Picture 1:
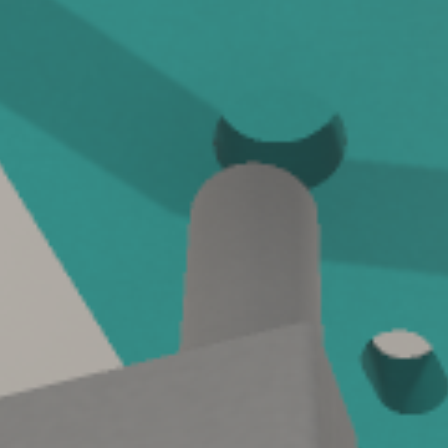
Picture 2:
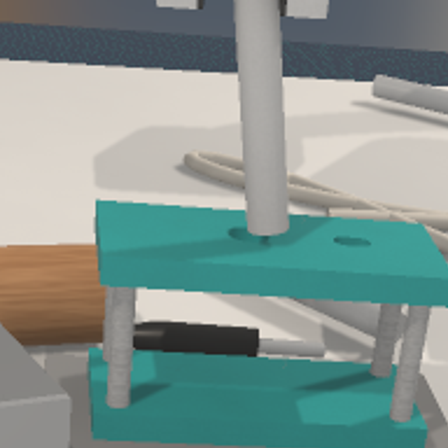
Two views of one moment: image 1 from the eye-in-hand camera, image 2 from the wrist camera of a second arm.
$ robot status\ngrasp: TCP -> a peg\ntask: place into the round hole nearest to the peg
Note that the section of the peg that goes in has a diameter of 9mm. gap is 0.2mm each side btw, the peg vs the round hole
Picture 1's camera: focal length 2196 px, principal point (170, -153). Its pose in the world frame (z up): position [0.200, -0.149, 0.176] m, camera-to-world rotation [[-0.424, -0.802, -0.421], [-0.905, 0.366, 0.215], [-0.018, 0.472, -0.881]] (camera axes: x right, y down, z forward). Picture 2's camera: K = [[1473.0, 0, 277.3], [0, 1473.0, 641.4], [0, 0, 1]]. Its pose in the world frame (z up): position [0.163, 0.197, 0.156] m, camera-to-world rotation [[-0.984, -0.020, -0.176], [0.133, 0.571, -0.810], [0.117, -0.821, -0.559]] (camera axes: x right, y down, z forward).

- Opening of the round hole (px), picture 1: (280, 141)
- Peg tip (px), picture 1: (253, 220)
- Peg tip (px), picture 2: (268, 228)
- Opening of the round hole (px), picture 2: (248, 234)
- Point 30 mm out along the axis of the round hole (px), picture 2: (263, 93)
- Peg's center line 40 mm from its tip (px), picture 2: (258, 31)
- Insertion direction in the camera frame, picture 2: [-0.12, 0.82, 0.56]
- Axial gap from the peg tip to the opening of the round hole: 2.8 mm
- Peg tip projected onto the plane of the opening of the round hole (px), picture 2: (266, 241)
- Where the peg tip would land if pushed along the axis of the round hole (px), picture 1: (253, 196)

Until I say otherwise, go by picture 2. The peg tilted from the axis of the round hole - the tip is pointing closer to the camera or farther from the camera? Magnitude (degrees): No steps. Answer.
Closer, 1°

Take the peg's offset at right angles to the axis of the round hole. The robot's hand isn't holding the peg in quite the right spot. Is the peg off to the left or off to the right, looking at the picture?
It's off to the right.

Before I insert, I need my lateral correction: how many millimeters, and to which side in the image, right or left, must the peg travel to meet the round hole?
4.1 mm, left

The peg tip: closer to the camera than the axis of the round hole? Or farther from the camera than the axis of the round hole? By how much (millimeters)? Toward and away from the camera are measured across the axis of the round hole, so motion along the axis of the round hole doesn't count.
Closer, 3.0 mm

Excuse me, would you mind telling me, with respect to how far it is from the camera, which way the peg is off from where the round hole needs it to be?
Too near the camera
